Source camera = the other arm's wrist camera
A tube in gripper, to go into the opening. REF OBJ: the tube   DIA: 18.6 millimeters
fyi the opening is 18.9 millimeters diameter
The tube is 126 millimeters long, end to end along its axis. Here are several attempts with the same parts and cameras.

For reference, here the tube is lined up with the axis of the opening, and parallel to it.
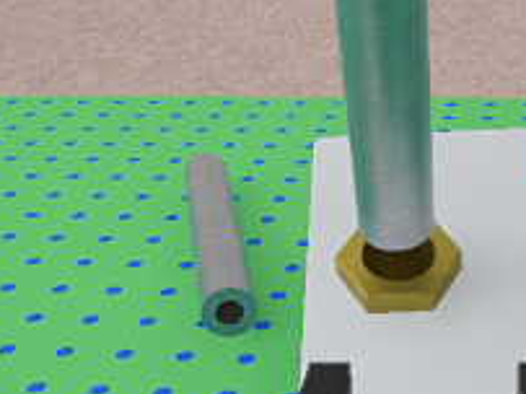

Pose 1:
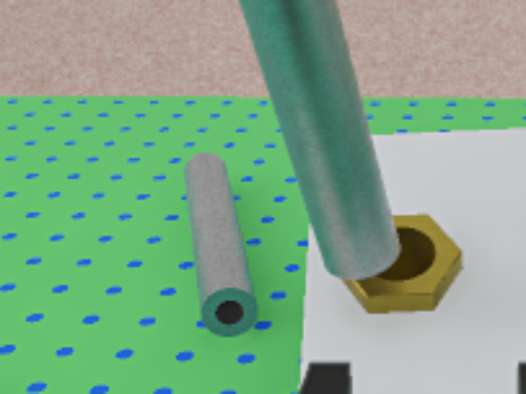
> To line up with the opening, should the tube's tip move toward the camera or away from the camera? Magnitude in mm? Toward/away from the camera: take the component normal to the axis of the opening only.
Away, 8.1 mm
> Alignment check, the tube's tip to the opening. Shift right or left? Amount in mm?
Right, 8.9 mm
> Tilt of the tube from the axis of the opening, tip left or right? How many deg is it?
Right, 8 deg
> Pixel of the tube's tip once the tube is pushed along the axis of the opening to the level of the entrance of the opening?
(364, 280)

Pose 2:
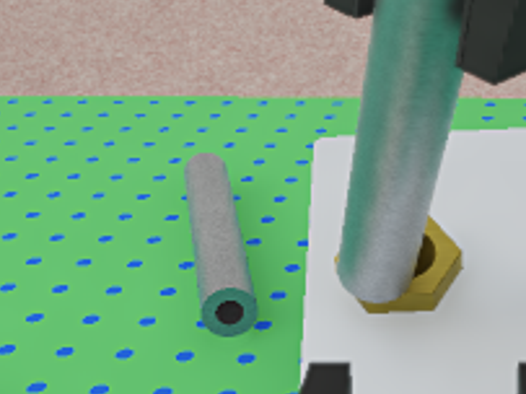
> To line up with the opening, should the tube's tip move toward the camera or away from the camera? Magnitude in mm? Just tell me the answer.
Away, 7.3 mm
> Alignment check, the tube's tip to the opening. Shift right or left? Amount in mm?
Right, 6.1 mm
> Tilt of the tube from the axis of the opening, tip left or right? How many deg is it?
Left, 10 deg
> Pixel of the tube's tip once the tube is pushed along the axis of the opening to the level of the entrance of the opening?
(375, 276)

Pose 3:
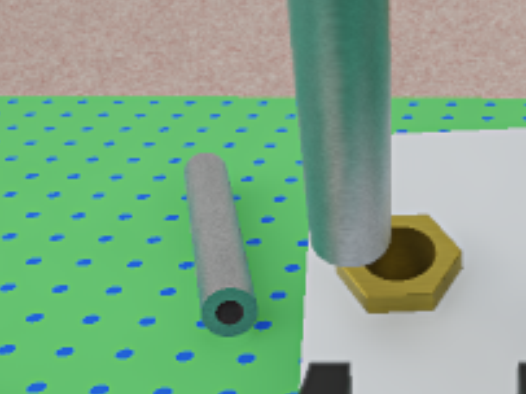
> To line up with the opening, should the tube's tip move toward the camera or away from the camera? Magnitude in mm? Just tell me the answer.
Away, 10.3 mm
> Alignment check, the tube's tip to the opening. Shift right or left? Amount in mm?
Right, 11.1 mm
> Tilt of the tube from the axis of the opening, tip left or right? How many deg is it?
Left, 3 deg
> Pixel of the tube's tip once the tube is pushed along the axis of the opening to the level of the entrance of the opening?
(356, 287)

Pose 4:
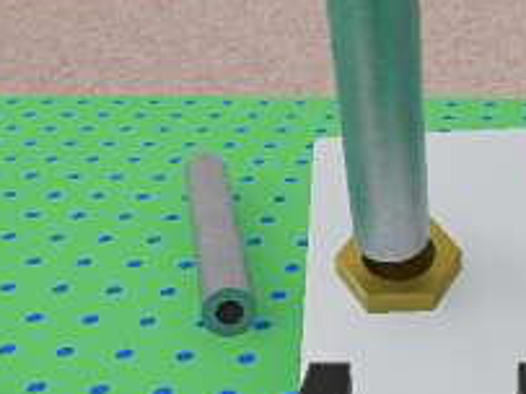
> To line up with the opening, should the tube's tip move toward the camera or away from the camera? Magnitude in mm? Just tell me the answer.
Away, 1.3 mm
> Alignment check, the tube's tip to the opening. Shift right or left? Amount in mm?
Right, 1.4 mm
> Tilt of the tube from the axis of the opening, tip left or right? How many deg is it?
0 deg
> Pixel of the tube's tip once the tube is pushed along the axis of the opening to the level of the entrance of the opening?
(393, 257)

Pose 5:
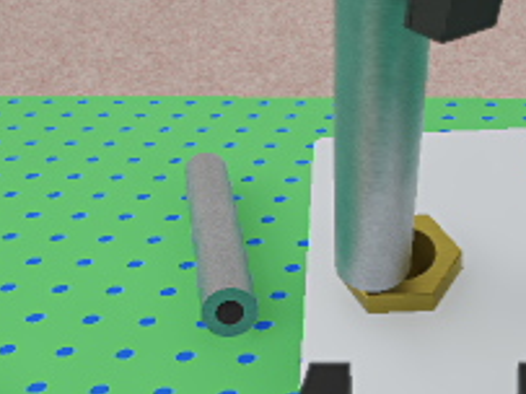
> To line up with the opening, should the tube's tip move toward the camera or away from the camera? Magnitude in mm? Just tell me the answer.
Away, 5.4 mm
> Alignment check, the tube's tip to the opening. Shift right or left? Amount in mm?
Right, 6.5 mm
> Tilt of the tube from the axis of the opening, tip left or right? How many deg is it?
Left, 5 deg
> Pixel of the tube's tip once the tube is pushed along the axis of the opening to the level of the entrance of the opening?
(373, 271)

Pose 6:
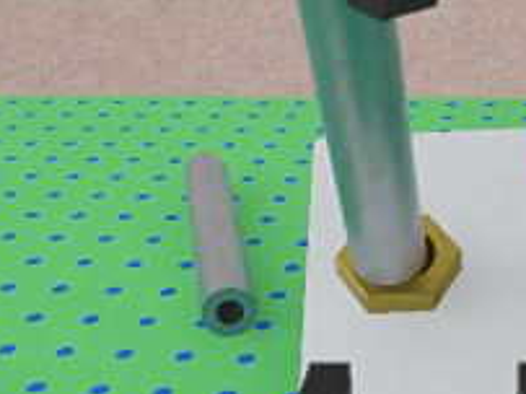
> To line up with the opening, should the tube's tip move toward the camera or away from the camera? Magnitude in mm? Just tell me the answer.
Away, 2.2 mm
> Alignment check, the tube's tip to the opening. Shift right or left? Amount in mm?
Right, 2.4 mm
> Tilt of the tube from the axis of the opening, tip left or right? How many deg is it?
Right, 3 deg
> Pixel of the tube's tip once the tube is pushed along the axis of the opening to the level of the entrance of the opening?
(389, 260)

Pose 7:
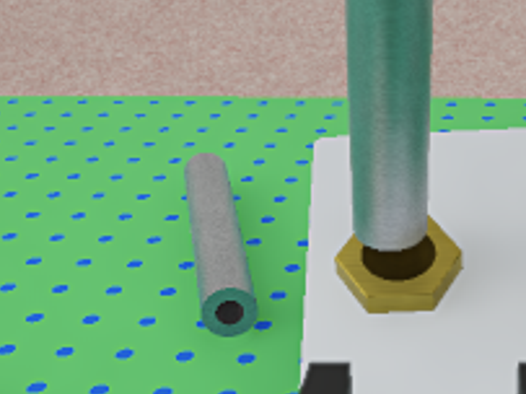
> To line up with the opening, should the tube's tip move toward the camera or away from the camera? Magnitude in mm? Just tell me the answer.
Toward, 4.1 mm
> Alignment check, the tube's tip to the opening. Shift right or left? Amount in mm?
Right, 1.6 mm
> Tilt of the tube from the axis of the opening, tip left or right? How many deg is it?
Left, 3 deg
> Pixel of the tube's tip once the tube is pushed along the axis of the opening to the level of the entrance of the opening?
(391, 241)
